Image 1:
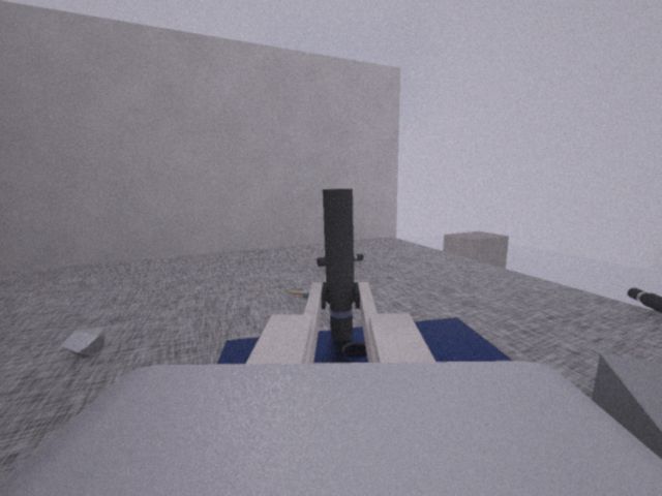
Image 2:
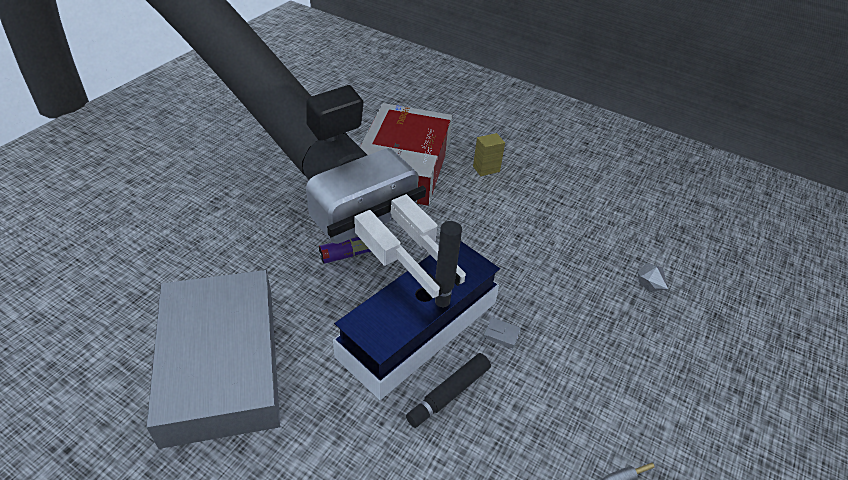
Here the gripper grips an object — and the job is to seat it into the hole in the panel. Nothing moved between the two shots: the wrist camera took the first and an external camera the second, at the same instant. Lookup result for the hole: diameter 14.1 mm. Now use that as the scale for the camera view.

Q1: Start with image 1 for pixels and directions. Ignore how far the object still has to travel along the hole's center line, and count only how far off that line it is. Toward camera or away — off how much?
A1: 14.1 mm away from the camera.

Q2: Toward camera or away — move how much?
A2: 14.1 mm toward the camera.

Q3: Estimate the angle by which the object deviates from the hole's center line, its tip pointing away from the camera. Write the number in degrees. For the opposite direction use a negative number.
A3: 0.6
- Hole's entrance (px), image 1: [357, 349]
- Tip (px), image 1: [341, 335]
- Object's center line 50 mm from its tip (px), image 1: [339, 251]
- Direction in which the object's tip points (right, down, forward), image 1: [0.03, 0.98, 0.21]
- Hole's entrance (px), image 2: [424, 294]
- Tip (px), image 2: [442, 301]
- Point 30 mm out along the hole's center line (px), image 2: [426, 270]
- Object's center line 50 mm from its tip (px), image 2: [447, 259]
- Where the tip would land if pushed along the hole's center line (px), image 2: [442, 301]
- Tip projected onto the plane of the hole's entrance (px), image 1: [341, 336]

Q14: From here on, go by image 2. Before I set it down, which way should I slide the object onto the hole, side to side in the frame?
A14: Left

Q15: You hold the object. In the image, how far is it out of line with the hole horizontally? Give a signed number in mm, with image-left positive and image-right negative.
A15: -15.4 mm
